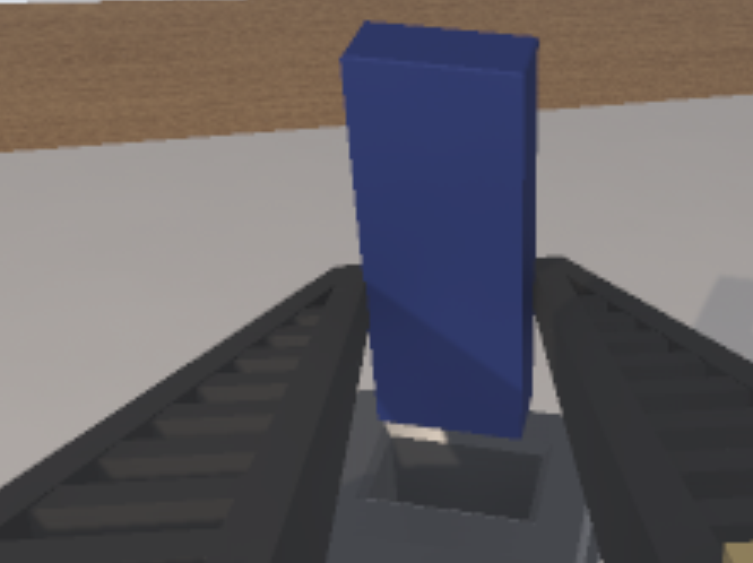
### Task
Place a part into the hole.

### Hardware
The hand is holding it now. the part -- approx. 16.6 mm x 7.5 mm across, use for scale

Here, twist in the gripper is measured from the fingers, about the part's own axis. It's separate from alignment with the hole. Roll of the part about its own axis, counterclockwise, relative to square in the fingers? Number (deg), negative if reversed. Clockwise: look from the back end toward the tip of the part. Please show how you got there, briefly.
Across its tip, its midline runs from (387, 399) to (527, 418)
Square in the fingers, that would run from (384, 412) to (528, 405)
So it's rolled about 15° clockwise
=> -15
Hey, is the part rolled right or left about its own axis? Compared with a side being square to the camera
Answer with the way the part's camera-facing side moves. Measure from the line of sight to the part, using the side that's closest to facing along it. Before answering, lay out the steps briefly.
Across its tip, its midline runs from (387, 399) to (527, 418)
Square to the camera, that would run from (384, 412) to (528, 405)
So it's rolled about 15° left
=> left
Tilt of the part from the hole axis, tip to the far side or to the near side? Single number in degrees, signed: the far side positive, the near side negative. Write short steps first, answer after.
If it were straight, the part would be seen about 45° from end-on
It's seen about 45° from end-on
Its back end leans 45 - 45 = 0°
=> 0
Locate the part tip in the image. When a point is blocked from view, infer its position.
(456, 408)
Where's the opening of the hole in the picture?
(456, 470)
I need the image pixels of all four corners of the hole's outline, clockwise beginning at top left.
(390, 429), (543, 450), (528, 515), (366, 492)
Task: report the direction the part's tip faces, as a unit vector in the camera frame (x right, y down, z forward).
[-0.02, 0.78, 0.63]
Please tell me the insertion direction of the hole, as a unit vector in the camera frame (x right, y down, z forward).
[-0.02, 0.77, 0.63]
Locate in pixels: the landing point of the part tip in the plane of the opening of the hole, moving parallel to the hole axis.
(459, 469)
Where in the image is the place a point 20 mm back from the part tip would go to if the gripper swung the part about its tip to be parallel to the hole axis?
(450, 273)
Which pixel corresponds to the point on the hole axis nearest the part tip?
(453, 409)
